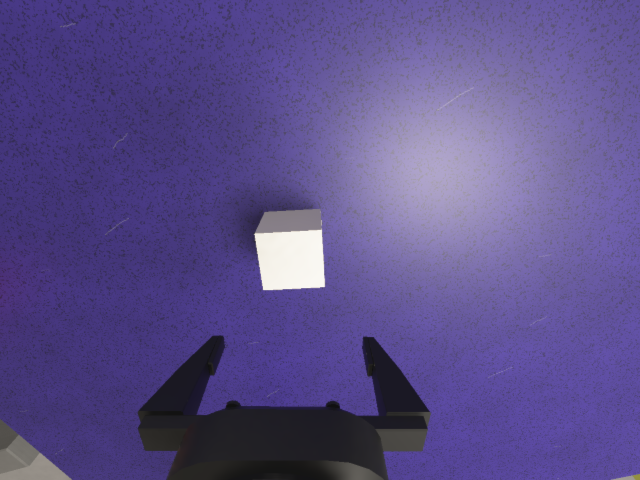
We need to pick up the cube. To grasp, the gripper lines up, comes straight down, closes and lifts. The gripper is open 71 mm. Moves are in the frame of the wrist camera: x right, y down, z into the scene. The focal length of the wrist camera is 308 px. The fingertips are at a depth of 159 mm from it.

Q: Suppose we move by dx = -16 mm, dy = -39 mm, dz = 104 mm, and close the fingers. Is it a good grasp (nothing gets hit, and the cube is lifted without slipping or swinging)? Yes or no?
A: Yes
